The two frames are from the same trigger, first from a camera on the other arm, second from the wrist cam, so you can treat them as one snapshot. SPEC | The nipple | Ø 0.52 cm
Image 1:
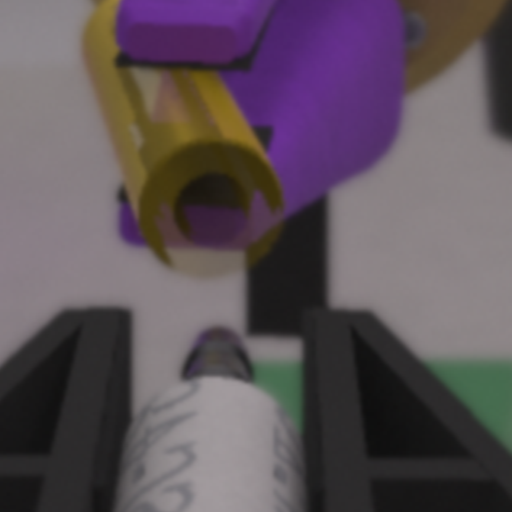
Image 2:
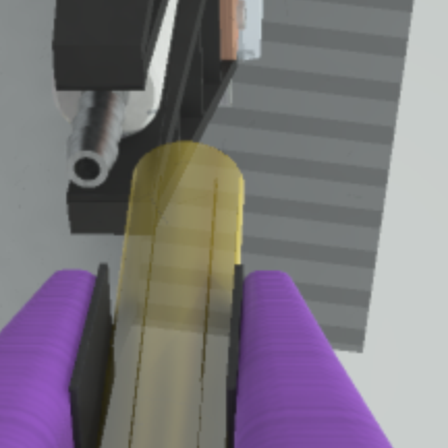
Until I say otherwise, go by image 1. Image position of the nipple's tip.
(218, 352)
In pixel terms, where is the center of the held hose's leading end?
(212, 210)
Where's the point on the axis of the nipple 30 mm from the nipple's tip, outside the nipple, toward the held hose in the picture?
(225, 210)
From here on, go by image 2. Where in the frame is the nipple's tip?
(87, 169)
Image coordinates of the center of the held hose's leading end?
(188, 183)
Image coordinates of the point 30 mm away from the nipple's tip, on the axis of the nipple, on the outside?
(43, 350)
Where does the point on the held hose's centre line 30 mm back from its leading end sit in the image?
(166, 417)
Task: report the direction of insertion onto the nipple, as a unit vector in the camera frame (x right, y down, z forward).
[0.02, -0.59, 0.80]
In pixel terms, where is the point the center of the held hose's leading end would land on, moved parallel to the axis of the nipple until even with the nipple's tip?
(189, 173)
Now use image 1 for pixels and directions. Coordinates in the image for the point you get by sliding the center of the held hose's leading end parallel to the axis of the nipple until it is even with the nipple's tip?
(211, 219)
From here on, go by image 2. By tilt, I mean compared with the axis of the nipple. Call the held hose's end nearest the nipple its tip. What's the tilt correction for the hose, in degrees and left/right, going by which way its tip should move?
2° right
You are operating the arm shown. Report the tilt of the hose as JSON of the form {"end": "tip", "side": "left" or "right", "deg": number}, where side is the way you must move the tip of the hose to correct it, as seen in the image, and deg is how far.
{"end": "tip", "side": "right", "deg": 2}
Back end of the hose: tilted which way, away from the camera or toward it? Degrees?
Away from the camera, 10°
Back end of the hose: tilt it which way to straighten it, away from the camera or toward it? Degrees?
Toward the camera, 10°
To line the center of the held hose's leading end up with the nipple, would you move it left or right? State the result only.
Left
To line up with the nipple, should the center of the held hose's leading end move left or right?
Left
